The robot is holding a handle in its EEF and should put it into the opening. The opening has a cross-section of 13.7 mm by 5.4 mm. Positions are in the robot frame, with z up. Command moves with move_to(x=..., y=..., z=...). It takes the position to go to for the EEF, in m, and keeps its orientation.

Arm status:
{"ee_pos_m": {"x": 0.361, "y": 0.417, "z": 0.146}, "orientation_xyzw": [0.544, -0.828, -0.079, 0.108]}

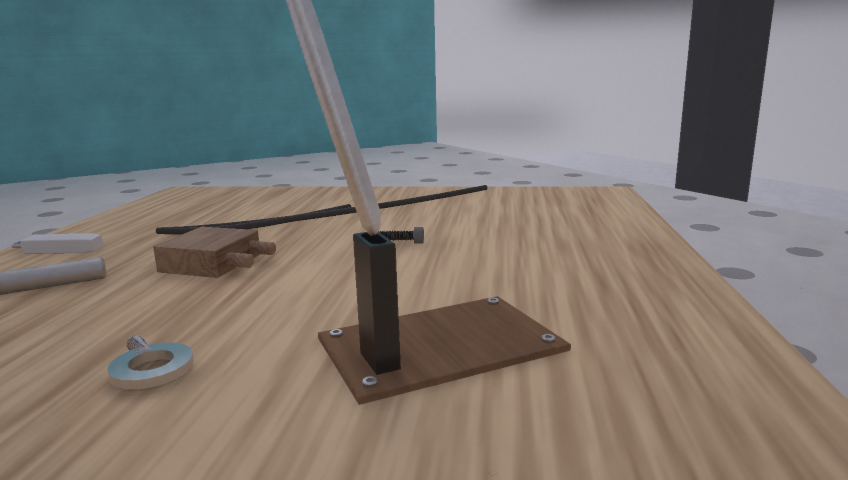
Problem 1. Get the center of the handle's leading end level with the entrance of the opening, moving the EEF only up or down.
move_to(x=0.361, y=0.417, z=0.143)
